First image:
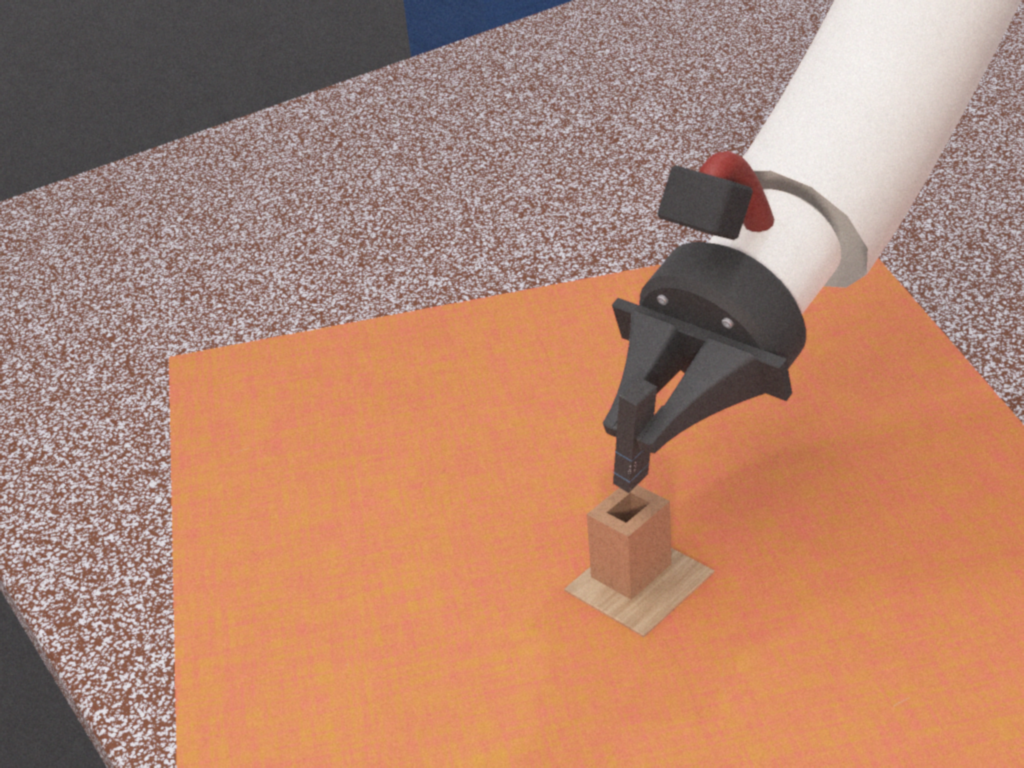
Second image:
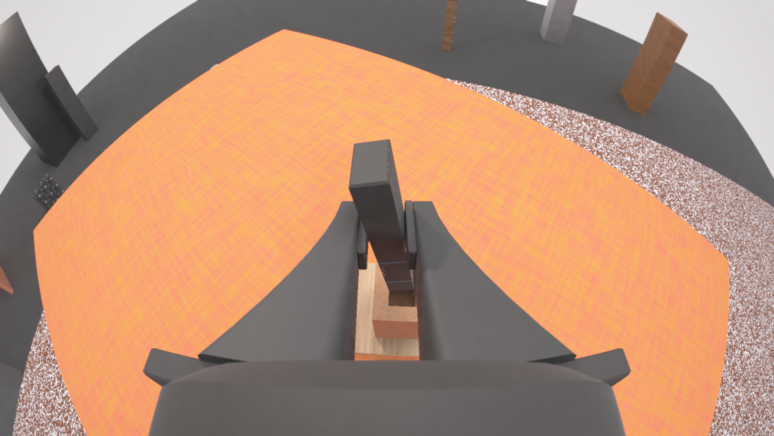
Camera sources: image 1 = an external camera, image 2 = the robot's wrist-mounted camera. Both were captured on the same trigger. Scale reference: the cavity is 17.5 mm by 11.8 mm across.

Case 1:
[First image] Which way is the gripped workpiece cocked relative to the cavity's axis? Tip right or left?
left

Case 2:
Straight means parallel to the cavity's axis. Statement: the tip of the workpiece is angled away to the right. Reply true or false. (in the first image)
false

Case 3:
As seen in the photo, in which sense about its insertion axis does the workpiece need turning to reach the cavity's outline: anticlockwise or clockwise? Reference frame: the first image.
clockwise

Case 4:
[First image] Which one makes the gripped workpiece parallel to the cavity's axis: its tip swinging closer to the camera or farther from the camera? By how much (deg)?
closer, 9°

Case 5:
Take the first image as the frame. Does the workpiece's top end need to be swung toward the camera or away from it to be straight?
The top end needs to be swung away from the camera.

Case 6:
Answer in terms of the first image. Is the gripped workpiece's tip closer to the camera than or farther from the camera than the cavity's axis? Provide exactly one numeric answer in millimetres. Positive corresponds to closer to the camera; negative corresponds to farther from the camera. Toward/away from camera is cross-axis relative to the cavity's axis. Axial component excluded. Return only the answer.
0
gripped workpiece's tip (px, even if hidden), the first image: (630, 479)
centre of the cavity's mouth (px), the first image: (628, 507)
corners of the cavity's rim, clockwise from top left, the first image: (606, 512), (630, 492), (650, 502), (626, 523)
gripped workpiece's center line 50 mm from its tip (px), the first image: (637, 401)
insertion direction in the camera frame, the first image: [0.08, 0.81, 0.59]
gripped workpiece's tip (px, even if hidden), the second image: (401, 272)
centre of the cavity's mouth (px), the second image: (403, 286)
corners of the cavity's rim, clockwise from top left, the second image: (390, 267), (417, 268), (416, 306), (388, 305)
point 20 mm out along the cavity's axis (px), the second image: (405, 267)
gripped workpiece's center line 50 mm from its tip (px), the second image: (375, 179)
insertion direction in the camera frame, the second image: [0.00, 0.54, 0.84]
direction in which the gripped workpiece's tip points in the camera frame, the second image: [0.16, 0.59, 0.79]
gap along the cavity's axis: 17 mm
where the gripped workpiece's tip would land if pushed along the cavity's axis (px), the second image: (399, 288)
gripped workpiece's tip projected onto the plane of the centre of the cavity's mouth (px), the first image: (631, 508)
